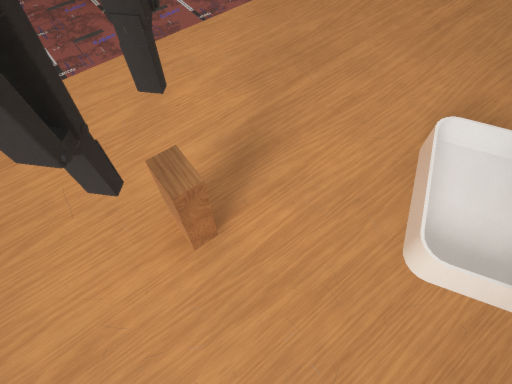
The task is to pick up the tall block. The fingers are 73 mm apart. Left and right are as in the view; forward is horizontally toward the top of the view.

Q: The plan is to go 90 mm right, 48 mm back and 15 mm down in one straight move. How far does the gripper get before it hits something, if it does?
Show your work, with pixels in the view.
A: Path of the gripper's tip: [131, 132] to [278, 211]
Height above the table: 113 mm to 97 mm
Nothing is in the way.
Answer: All the way
